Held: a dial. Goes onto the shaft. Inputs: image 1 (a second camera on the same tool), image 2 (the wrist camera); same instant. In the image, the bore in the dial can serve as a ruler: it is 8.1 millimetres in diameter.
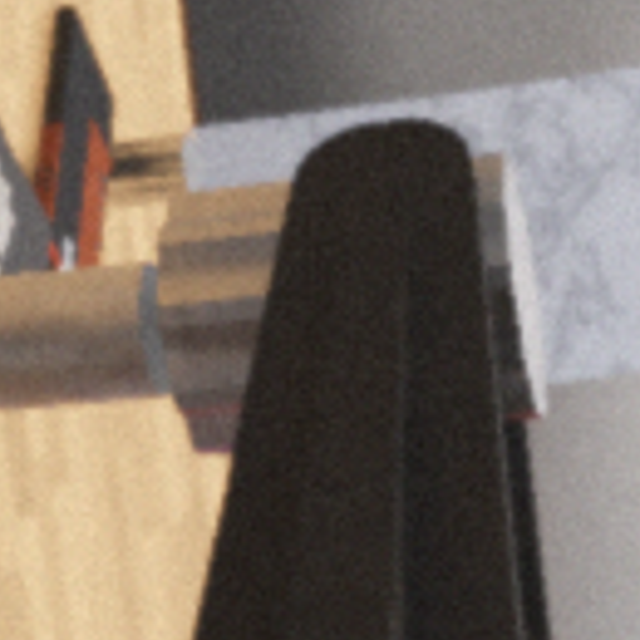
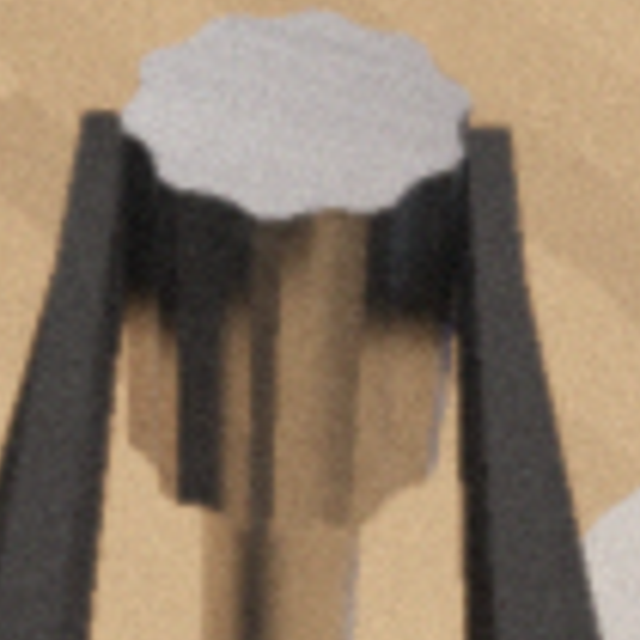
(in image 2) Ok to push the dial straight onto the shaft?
Yes. It's lined up and straight, so slide it straight on.
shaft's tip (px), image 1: x=158, y=328
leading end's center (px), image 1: x=191, y=326
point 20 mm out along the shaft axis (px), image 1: x=509, y=287
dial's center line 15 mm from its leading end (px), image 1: x=455, y=295
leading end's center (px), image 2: x=285, y=422
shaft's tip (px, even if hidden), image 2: x=283, y=451
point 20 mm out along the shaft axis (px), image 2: x=295, y=124
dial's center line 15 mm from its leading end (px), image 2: x=294, y=178
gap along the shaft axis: 2.0 mm
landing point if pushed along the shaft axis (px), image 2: x=284, y=451
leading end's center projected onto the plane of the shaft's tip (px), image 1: x=158, y=329
